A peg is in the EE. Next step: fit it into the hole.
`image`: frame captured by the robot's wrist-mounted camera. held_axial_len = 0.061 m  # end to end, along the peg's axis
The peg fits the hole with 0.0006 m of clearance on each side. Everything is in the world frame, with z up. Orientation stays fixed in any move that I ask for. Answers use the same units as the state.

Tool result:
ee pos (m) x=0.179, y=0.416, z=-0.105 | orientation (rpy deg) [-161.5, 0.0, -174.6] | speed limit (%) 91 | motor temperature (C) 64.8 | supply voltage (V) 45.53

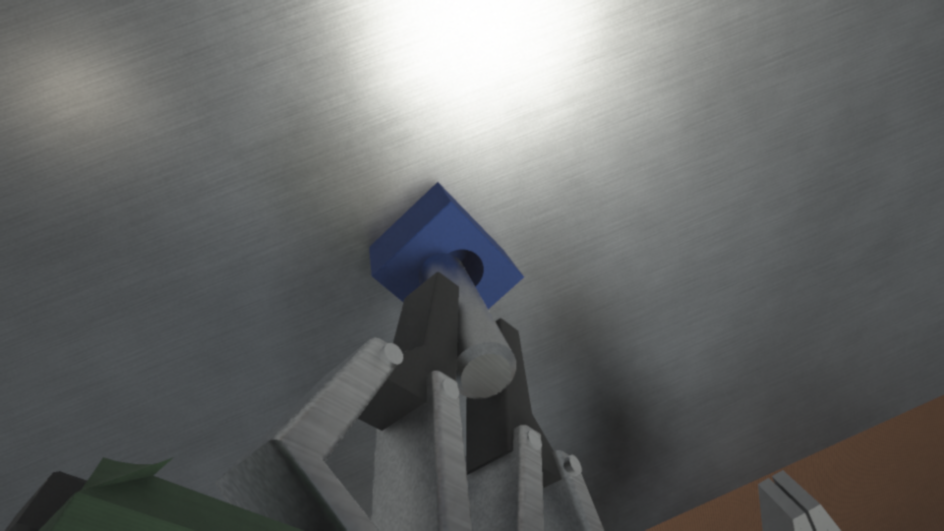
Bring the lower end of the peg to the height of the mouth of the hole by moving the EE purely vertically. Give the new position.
x=0.179, y=0.416, z=-0.107
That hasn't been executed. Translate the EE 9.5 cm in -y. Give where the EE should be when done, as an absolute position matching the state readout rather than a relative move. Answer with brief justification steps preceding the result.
Now at x=0.179, y=0.416, z=-0.105
Move by x=0.000, y=-0.095, z=0.000
x: 0.179 + 0.000 = 0.179
y: 0.416 - 0.095 = 0.321
z: -0.105 + 0.000 = -0.105
Answer: x=0.179, y=0.321, z=-0.105
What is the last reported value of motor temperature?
64.8 C
